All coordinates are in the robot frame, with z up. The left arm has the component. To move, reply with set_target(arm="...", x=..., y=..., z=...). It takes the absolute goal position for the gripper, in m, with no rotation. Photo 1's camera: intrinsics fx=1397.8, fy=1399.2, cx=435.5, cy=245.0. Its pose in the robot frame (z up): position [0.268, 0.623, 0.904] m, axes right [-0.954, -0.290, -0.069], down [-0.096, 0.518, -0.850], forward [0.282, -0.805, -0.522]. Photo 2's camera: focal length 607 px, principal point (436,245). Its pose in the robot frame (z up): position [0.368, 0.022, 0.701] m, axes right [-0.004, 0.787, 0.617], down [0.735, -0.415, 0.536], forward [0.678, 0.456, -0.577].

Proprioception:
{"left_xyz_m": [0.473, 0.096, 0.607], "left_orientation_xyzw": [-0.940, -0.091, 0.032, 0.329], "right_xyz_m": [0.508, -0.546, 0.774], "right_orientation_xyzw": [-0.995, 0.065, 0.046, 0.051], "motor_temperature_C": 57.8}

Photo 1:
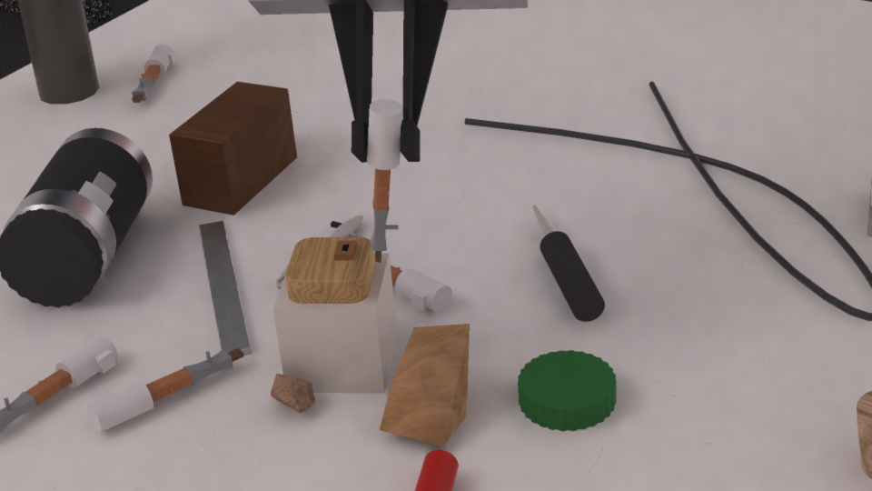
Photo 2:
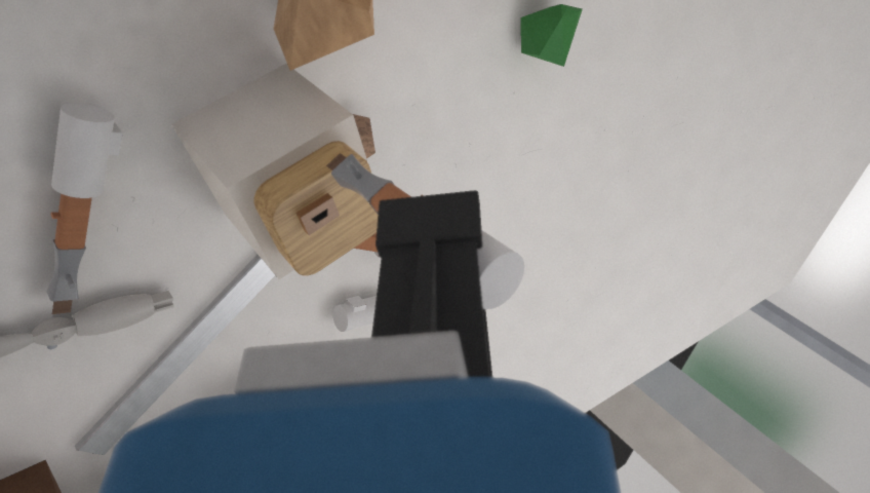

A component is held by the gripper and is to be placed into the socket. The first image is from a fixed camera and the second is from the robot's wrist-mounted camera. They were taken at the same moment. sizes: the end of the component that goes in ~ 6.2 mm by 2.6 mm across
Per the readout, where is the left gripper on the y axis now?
0.096 m
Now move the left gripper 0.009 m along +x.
set_target(arm="left", x=0.482, y=0.096, z=0.607)
